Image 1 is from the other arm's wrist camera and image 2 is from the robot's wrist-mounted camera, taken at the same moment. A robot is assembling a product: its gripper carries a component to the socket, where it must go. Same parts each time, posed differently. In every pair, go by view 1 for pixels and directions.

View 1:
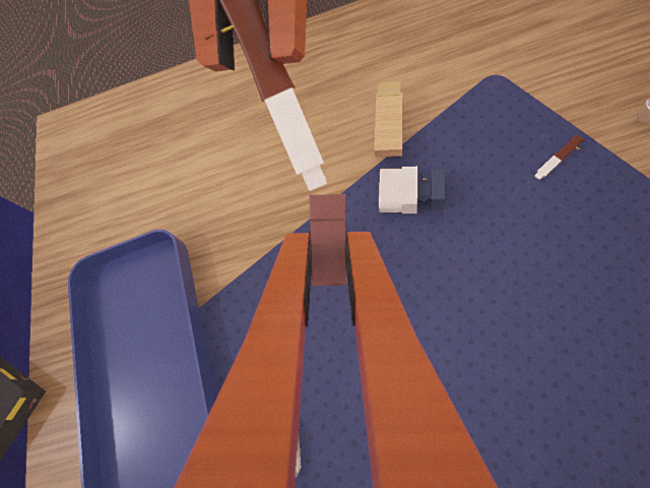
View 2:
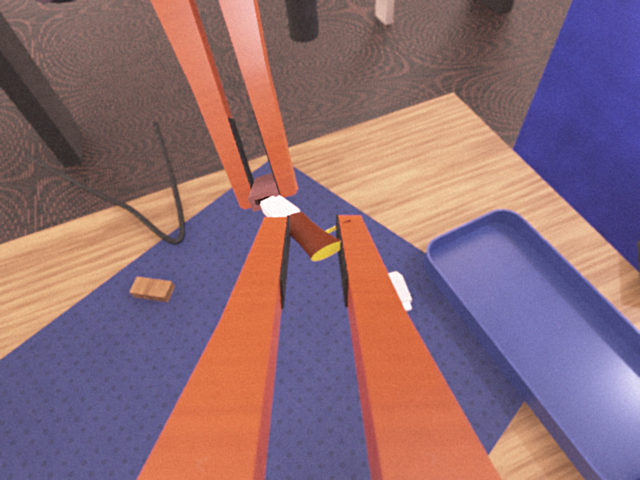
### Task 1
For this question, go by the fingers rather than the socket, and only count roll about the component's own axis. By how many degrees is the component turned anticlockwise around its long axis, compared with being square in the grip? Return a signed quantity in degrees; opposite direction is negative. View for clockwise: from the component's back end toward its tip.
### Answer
+19
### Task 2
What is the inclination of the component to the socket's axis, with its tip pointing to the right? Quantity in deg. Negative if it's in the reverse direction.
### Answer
+22
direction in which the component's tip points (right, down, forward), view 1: [0.39, 0.91, 0.13]

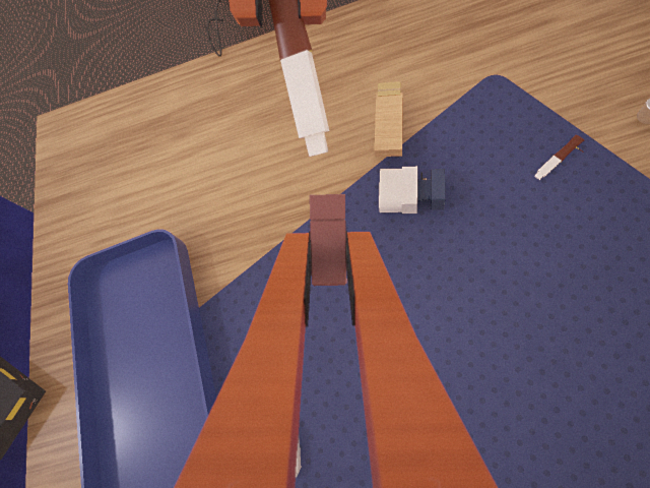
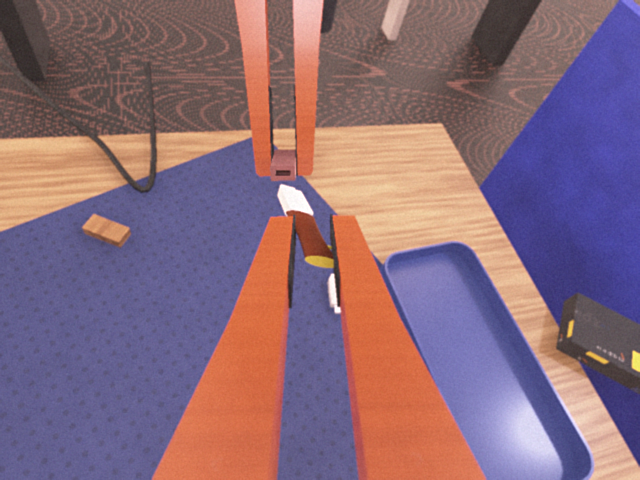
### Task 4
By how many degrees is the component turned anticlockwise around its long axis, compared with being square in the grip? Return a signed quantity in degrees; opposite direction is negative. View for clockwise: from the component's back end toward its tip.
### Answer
-20
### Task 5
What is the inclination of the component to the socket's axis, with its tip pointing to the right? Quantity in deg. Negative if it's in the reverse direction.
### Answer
+12
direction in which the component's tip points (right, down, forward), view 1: [0.23, 0.96, 0.14]

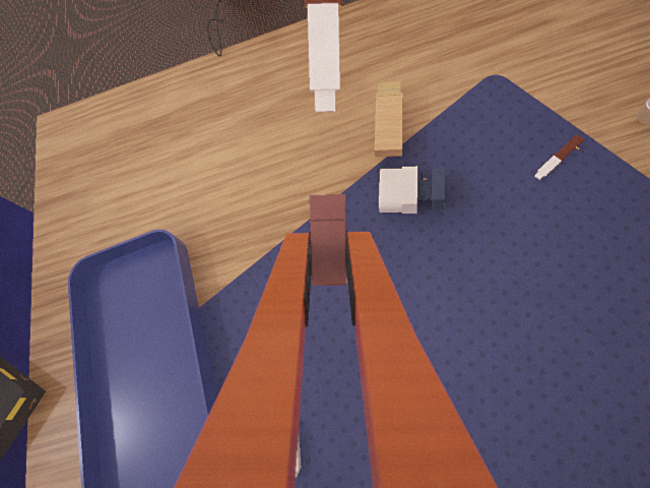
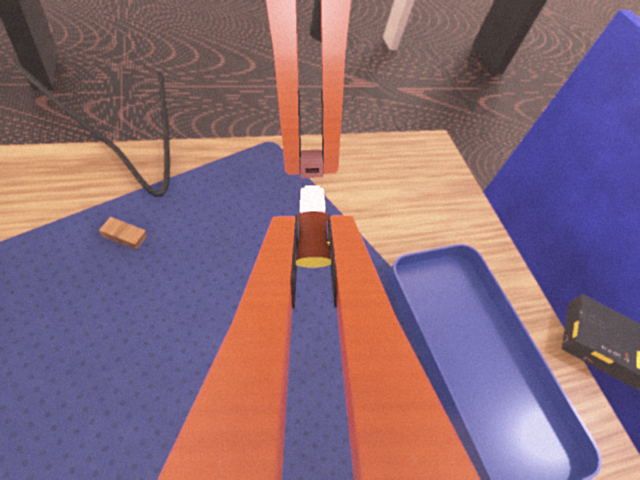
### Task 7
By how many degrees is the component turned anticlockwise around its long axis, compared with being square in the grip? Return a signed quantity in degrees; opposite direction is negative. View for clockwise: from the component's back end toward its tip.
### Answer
0
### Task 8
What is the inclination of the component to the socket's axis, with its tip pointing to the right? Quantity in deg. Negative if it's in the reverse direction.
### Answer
0
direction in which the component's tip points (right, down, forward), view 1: [0.02, 0.99, 0.14]

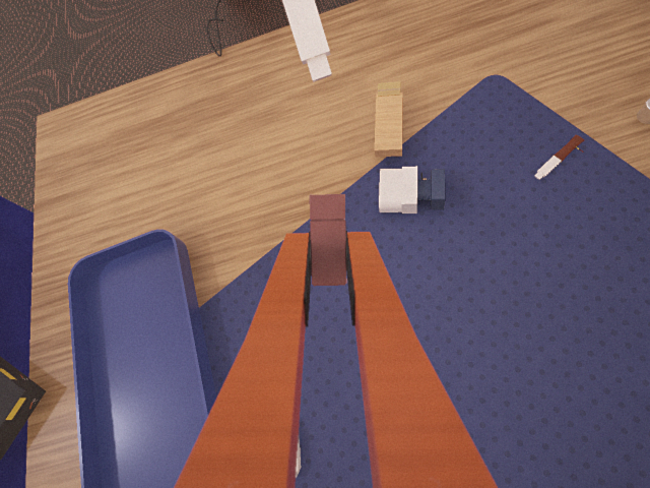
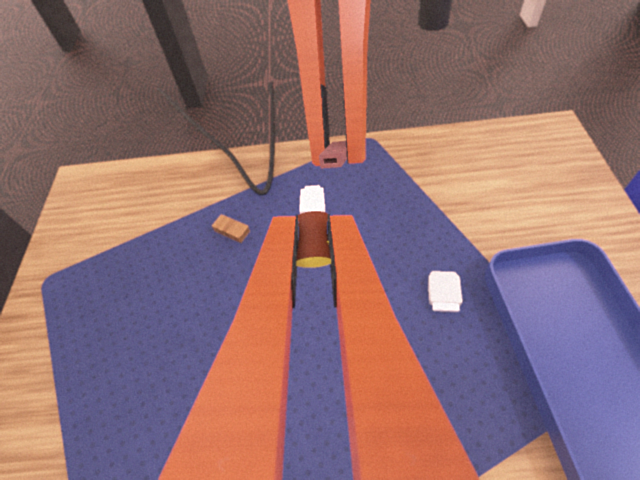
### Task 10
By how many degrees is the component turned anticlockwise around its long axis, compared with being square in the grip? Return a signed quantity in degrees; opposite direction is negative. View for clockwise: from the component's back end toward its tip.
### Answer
+4
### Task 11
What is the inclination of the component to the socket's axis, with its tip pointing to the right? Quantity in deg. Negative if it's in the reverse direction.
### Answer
+16
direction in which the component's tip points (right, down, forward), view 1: [0.30, 0.95, 0.11]

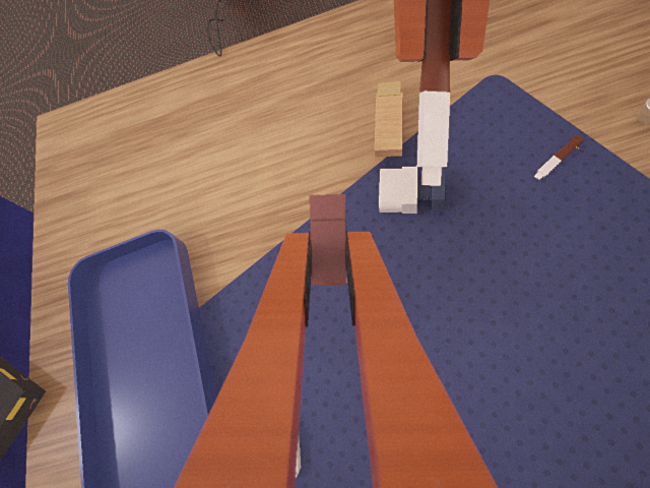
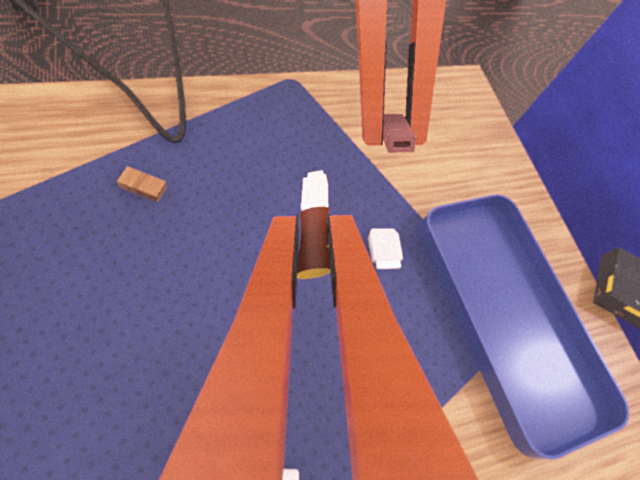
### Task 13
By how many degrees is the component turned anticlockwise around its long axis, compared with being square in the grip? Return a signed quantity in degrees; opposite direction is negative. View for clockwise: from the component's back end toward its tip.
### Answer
+12
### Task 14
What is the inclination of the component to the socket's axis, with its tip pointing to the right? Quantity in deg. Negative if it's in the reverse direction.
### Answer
-2
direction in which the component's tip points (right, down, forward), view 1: [-0.01, 0.99, 0.14]

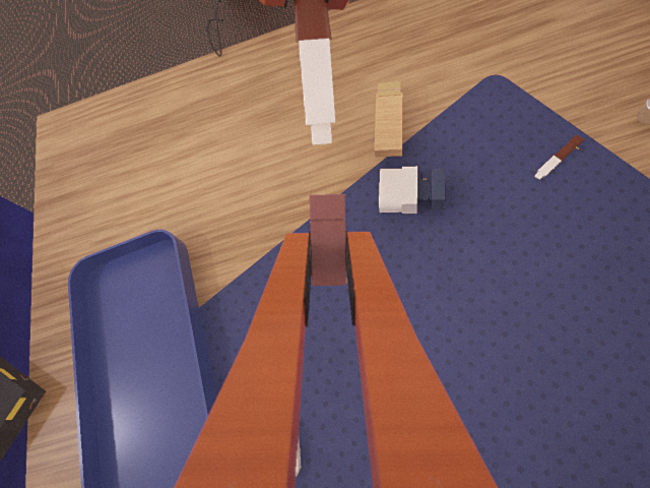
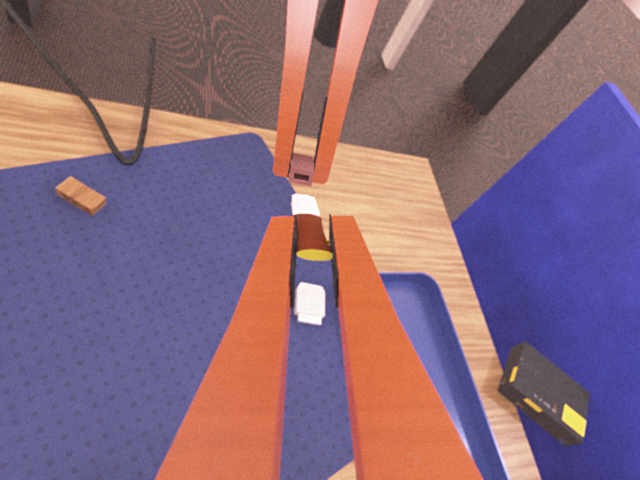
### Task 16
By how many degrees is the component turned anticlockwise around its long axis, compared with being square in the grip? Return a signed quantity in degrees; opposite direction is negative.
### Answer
-8
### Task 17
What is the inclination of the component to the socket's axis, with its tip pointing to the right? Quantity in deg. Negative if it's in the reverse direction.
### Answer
+3
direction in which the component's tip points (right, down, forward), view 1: [0.08, 0.97, 0.24]
